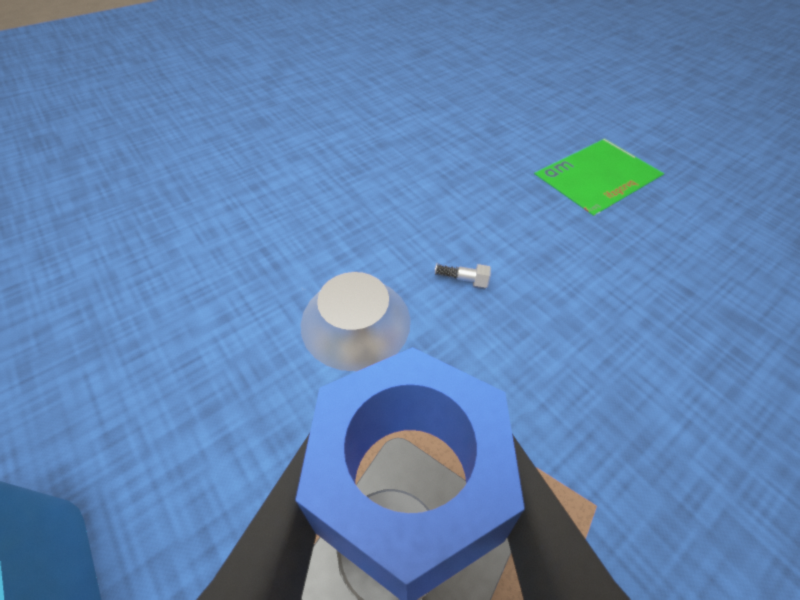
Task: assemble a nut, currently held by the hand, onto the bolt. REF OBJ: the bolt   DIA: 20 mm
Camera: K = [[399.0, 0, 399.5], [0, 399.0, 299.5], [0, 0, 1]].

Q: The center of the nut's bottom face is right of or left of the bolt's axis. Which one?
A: Right

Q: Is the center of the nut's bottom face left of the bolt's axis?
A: No

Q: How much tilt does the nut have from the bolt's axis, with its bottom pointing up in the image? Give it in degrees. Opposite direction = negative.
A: -9

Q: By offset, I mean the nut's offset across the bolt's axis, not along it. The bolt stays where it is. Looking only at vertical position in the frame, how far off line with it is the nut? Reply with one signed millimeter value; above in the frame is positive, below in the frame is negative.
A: +9.6 mm

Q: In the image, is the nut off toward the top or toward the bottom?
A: Top

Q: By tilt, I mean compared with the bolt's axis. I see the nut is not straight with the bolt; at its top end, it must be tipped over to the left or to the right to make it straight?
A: It must be tipped to the right.

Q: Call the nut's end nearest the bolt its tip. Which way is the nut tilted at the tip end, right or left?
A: Right

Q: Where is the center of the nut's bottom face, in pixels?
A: [410, 482]

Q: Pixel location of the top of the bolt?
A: [390, 545]

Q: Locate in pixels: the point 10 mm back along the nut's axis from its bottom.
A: [410, 460]

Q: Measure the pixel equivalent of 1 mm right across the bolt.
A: 5.5

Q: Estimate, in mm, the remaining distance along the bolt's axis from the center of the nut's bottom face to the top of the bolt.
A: Can't tell exactly from nearly end-on: probably 0 to 10 mm. A side view would settle it.

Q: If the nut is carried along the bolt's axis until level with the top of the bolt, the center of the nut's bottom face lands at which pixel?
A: [409, 488]
